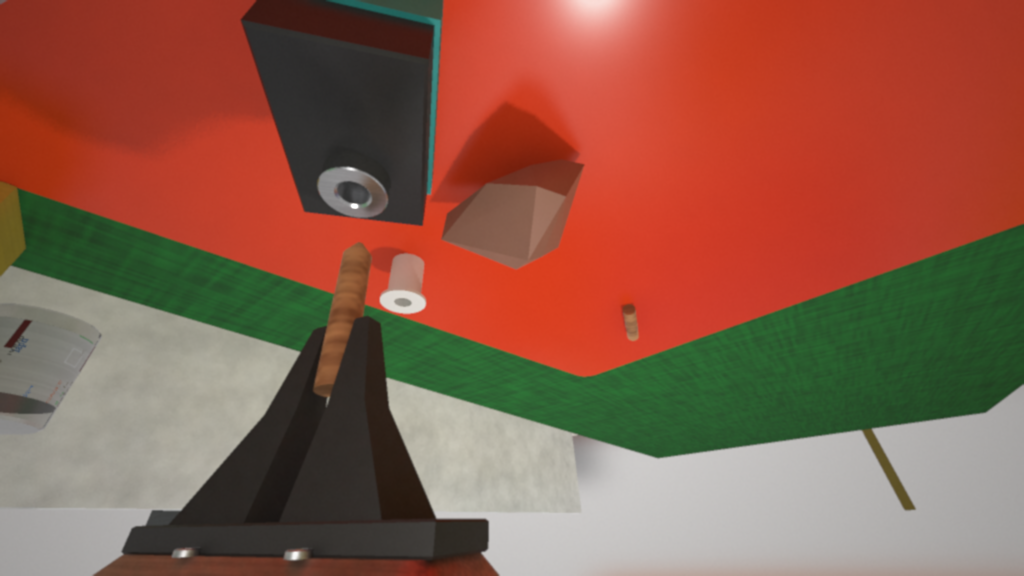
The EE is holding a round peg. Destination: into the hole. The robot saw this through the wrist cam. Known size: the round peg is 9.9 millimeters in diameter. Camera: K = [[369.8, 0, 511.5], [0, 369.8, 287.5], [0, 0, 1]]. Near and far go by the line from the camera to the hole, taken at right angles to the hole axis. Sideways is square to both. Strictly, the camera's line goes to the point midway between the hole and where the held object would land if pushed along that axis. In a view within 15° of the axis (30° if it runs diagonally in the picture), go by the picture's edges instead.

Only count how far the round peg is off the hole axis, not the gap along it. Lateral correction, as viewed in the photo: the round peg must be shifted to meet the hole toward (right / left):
Left
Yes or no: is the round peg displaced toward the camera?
No
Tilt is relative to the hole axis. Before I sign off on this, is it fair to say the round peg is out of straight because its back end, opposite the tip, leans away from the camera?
No
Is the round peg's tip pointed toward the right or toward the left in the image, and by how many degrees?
Toward the left, 2°
